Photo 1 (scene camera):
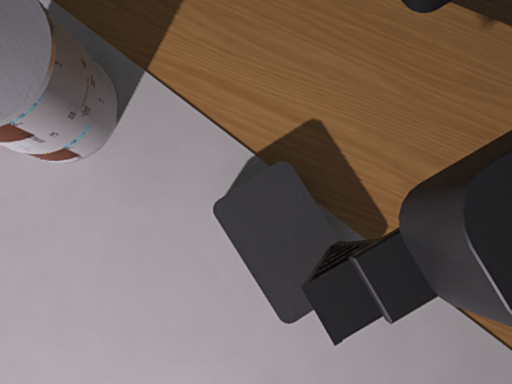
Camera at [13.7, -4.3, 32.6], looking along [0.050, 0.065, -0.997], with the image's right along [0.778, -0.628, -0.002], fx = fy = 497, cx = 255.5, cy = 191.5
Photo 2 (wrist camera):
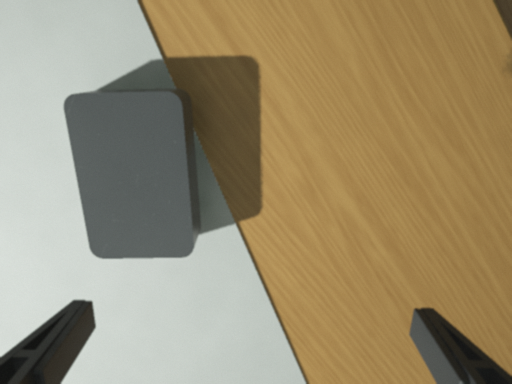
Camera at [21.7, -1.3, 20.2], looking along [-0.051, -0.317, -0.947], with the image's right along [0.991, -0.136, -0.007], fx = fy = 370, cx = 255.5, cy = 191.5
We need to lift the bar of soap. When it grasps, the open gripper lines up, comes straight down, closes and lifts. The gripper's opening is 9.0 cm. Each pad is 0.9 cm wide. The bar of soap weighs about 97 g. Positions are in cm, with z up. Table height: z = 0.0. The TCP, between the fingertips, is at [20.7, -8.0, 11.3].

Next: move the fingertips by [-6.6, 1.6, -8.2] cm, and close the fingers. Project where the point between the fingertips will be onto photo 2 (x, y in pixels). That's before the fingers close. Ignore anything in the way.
[118, 197]

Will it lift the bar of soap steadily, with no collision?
No

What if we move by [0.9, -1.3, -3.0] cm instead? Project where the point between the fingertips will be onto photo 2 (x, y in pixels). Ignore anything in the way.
[284, 292]

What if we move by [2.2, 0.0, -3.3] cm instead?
[314, 253]

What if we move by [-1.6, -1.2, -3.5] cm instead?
[217, 290]

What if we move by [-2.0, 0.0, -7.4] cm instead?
[212, 222]
